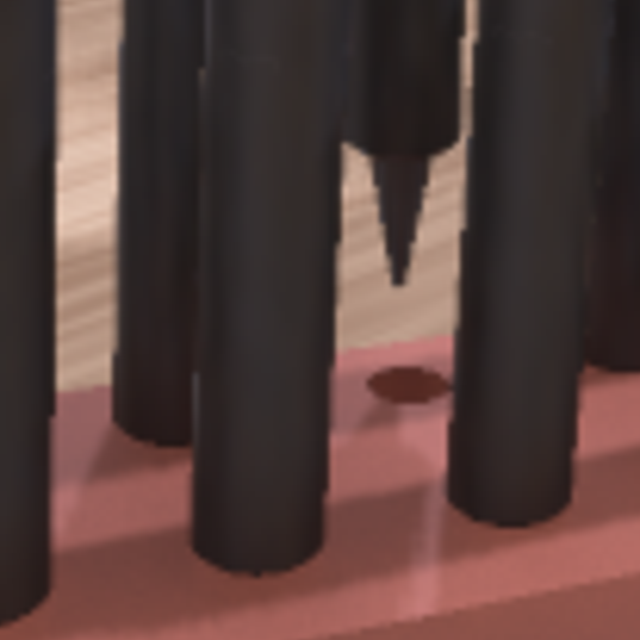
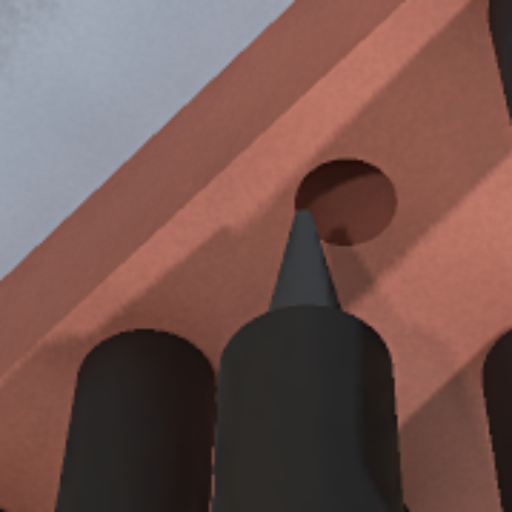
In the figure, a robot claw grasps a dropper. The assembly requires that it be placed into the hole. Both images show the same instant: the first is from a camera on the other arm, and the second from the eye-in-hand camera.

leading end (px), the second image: (303, 217)
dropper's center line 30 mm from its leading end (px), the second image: (306, 430)
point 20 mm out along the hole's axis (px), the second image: (352, 312)
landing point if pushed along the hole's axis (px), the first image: (394, 360)
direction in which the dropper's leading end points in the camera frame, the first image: [-0.06, 0.93, 0.37]
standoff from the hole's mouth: 11 mm

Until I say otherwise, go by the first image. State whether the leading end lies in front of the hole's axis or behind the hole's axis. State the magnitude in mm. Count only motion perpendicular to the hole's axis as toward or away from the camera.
behind, 7 mm

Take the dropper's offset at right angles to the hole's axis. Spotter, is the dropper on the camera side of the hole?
No
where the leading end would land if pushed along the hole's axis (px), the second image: (302, 158)
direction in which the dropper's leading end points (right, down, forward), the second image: [-0.03, -0.47, 0.88]

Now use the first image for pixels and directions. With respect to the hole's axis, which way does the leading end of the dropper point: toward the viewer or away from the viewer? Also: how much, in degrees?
away, 4°

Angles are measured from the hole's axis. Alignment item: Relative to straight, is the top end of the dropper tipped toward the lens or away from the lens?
The top end is tipped 4° toward the lens.
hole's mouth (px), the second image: (345, 202)
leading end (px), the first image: (398, 284)
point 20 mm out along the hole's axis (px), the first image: (417, 248)
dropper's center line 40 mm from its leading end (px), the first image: (404, 12)

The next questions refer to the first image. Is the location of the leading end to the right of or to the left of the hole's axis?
left

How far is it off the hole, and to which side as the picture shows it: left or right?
2 mm to the left

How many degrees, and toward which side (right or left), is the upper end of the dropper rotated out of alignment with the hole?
2° to the left

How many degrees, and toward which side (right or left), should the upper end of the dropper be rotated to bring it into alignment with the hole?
2° to the right
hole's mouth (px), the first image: (408, 385)
